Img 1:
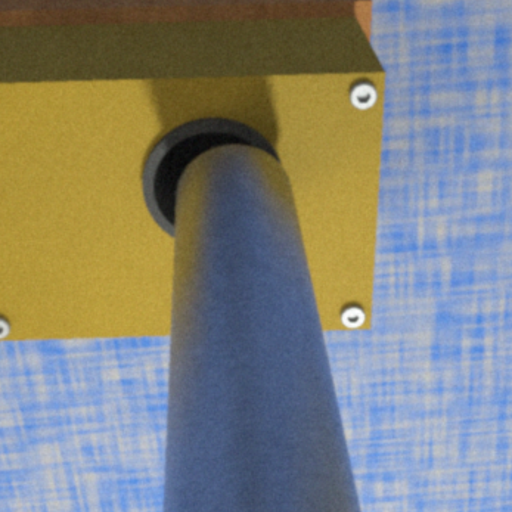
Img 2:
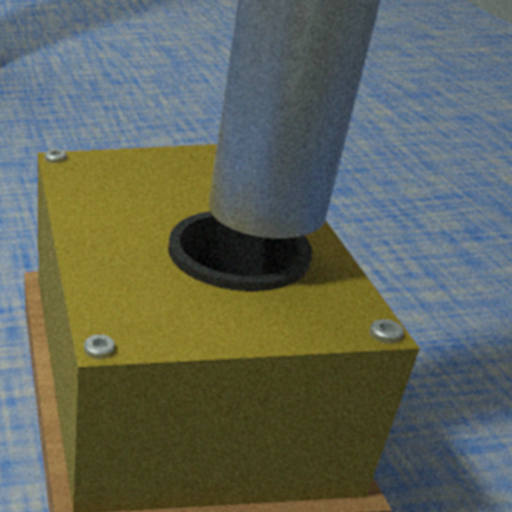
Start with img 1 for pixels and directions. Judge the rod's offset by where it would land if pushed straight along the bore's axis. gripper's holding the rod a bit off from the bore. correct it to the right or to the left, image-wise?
to the left
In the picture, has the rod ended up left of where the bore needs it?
No
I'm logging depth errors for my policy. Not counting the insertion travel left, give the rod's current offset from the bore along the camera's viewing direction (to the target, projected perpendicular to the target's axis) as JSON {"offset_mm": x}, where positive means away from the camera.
{"offset_mm": -3.3}
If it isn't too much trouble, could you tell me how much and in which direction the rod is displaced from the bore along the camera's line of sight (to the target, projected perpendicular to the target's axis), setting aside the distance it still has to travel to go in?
3.3 mm toward the camera
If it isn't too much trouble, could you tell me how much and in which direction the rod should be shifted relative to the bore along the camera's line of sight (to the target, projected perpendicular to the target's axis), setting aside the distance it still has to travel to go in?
3.3 mm away from the camera
